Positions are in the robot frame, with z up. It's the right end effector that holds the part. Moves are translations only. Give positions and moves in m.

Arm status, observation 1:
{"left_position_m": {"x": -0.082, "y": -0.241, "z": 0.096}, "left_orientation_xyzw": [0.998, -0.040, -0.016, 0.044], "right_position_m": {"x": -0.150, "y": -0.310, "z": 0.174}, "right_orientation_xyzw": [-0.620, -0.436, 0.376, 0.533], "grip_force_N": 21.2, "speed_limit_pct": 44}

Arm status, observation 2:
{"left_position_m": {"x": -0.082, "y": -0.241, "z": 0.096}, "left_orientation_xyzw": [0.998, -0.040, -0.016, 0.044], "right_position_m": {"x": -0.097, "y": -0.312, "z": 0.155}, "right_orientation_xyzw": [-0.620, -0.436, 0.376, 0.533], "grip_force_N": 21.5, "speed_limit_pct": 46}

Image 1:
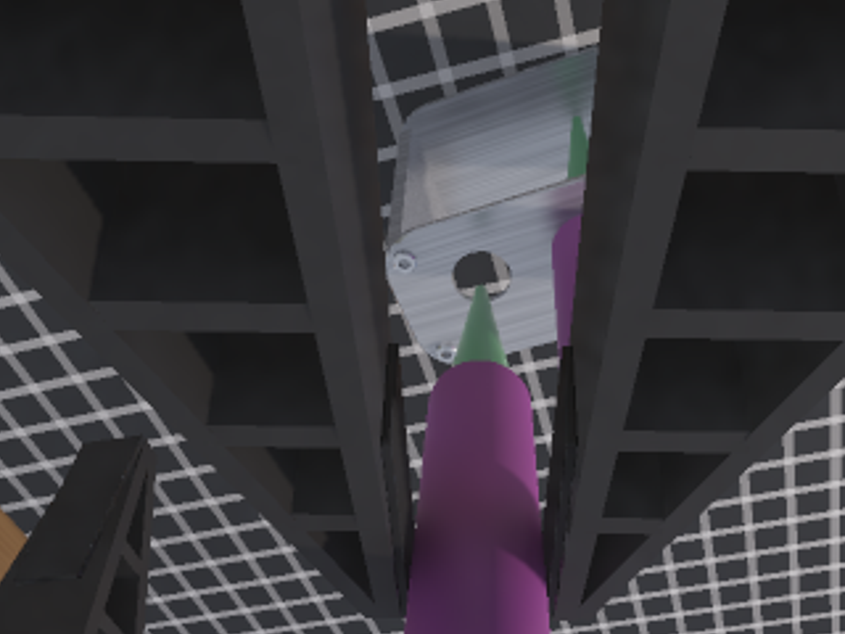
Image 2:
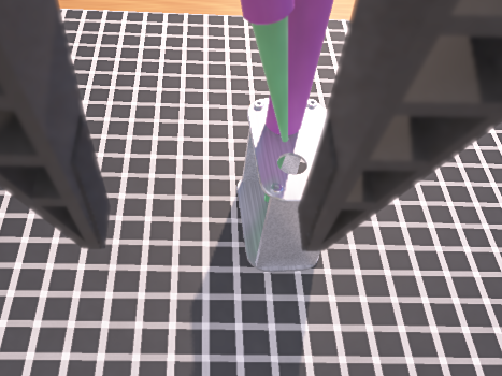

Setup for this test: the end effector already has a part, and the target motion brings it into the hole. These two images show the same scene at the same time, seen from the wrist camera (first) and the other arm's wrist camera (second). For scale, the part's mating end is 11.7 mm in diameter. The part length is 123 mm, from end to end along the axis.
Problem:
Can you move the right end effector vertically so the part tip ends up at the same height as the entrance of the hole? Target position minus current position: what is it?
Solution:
{"x": 0.000, "y": 0.000, "z": -0.012}
